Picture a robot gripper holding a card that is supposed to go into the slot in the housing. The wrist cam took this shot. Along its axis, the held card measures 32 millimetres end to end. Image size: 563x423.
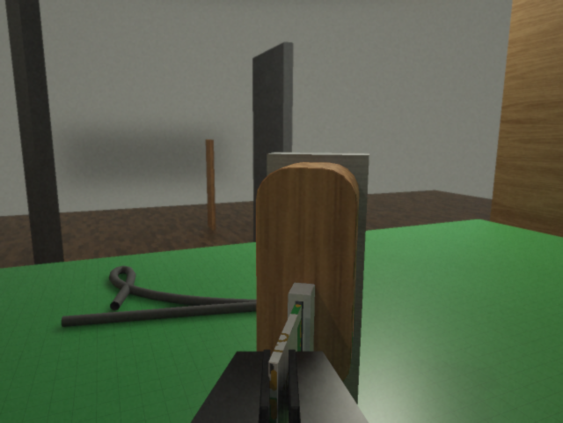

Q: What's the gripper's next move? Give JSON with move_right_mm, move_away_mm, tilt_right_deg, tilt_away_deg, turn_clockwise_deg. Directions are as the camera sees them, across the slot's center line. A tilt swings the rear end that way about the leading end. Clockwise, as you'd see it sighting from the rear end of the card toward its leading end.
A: {"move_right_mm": 0.0, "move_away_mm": 0.1, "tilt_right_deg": 0, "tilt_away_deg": 0, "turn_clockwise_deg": 0}
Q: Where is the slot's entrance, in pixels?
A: (298, 339)
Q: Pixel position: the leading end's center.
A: (297, 342)
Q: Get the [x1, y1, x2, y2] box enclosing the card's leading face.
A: [293, 304, 301, 379]
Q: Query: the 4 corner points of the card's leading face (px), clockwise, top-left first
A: (294, 304), (301, 304), (300, 379), (293, 378)
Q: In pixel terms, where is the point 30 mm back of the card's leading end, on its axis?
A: (275, 406)
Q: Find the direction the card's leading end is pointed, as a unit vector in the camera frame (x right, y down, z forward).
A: [0.21, -0.18, 0.96]
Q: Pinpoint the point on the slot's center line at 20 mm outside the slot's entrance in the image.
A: (285, 376)
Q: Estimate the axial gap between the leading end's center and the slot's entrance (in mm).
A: 2 mm
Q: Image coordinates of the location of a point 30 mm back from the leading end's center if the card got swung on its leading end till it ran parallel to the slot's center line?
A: (275, 405)
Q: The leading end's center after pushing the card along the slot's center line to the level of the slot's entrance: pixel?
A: (298, 339)
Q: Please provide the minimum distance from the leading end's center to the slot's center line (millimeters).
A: 0 mm
